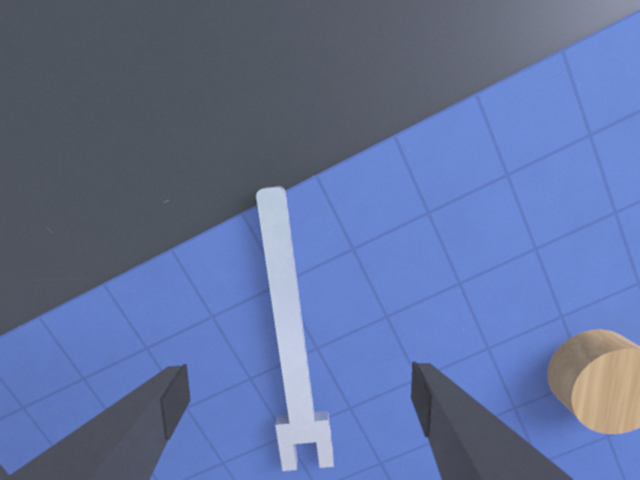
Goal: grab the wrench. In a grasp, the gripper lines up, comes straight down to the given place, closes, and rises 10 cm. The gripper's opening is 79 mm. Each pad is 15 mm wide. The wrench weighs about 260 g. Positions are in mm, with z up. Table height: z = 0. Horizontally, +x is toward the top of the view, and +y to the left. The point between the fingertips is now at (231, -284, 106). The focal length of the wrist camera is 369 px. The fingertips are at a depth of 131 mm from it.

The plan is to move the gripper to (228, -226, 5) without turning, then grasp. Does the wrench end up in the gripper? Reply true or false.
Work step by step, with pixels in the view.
Open fingertips: (153, 289) and (279, 287)
Their height above the table: 5 mm
Way in: a finger hits the wrench at (281, 301).
Answer: false
